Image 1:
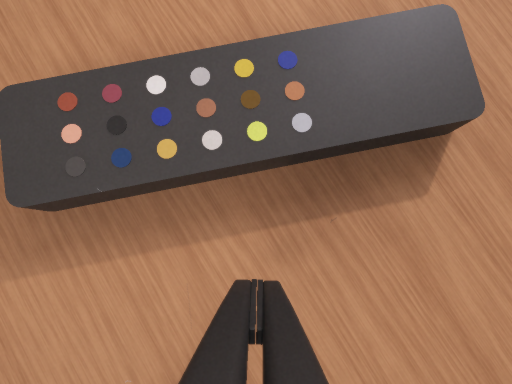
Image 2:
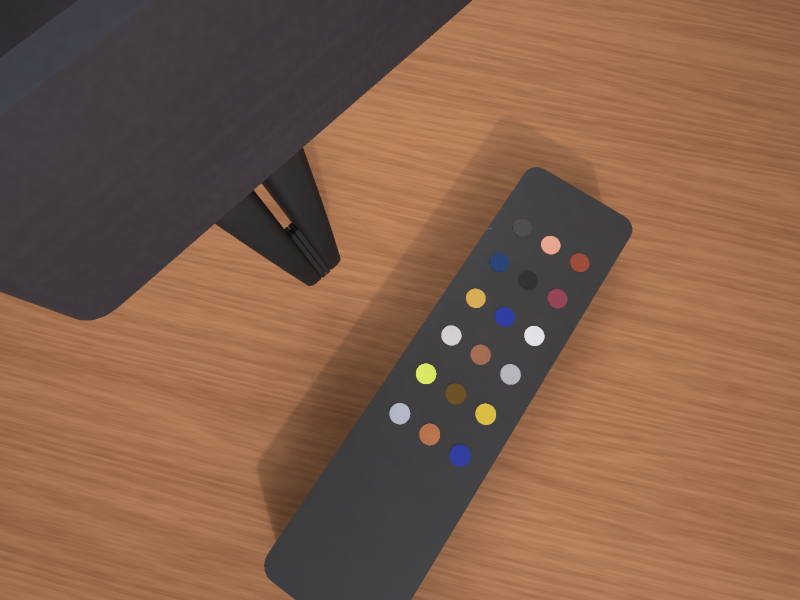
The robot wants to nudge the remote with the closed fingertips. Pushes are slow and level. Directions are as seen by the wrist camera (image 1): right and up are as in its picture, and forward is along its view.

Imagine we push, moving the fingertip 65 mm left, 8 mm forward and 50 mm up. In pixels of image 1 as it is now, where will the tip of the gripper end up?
(78, 141)

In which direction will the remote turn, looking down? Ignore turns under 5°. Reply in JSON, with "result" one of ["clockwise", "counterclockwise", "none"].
{"result": "clockwise"}

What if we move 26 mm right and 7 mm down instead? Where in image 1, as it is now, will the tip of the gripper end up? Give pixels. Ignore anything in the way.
(333, 306)

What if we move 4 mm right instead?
(269, 285)

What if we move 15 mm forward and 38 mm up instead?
(256, 174)
